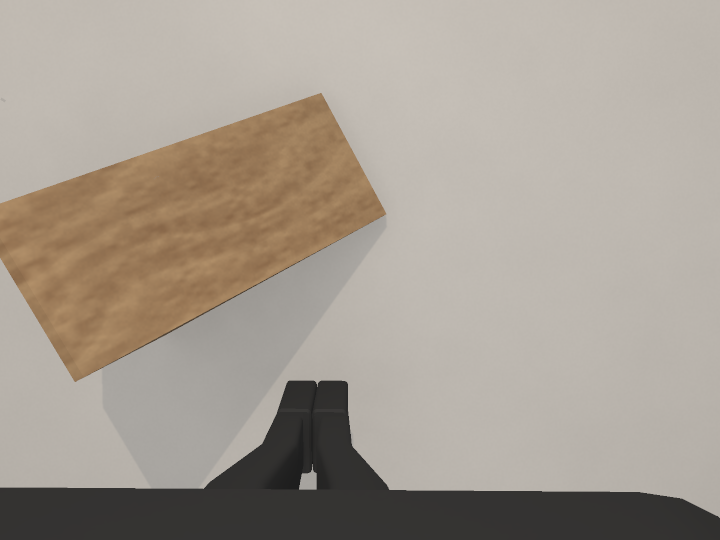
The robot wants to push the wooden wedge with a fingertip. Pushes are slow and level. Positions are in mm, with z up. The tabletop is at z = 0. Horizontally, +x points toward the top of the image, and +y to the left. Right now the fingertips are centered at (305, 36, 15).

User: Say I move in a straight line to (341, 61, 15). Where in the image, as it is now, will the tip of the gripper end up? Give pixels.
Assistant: (219, 270)

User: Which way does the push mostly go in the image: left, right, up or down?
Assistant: up

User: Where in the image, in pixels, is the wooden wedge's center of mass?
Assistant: (191, 235)

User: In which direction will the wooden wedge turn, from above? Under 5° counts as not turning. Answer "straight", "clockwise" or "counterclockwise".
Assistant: straight

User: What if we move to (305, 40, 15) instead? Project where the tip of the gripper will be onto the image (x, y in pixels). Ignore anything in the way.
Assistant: (303, 409)
